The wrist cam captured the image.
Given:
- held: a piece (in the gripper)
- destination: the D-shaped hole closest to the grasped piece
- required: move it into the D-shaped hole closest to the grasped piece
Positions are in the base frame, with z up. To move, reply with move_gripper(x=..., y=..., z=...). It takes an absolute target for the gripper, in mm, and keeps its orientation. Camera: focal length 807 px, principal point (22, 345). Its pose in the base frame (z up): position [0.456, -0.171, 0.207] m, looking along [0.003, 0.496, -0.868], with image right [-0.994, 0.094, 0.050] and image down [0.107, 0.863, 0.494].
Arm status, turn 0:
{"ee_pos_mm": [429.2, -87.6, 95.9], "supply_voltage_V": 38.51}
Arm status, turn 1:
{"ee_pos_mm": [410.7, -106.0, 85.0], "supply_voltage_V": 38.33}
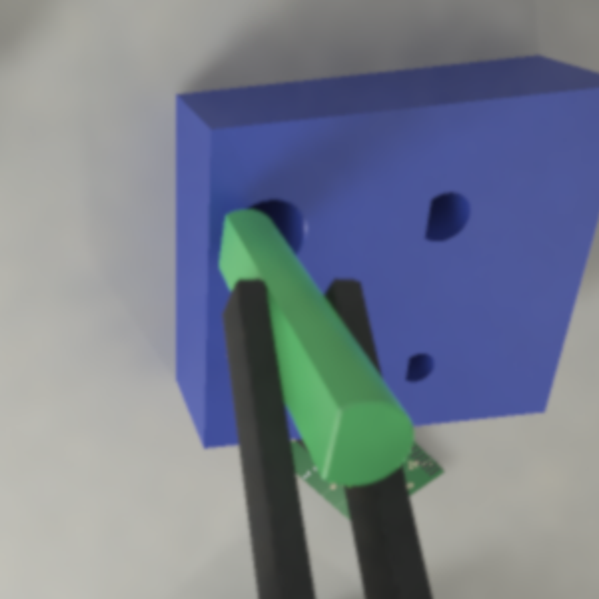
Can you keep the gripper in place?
move_gripper(x=410.7, y=-106.0, z=85.0)

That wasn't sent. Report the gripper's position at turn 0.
[429.2, -87.6, 95.9]

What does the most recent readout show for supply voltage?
38.33 V

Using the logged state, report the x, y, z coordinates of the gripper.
[410.7, -106.0, 85.0]
